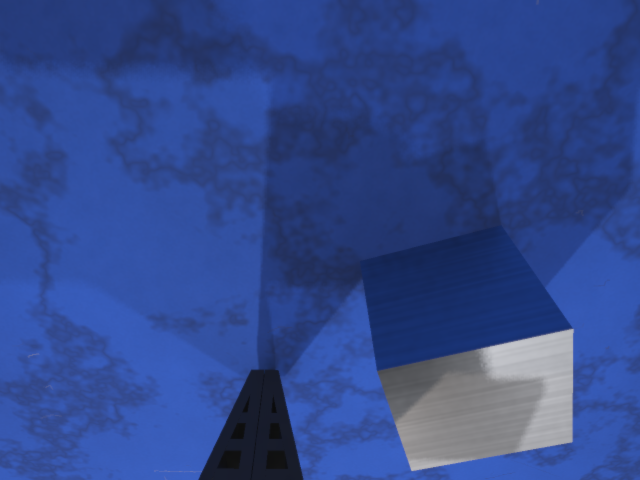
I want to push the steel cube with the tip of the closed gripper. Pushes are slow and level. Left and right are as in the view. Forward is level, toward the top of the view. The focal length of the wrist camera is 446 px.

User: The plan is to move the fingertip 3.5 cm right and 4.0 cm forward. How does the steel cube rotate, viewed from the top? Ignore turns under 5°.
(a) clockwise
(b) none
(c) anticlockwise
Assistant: a
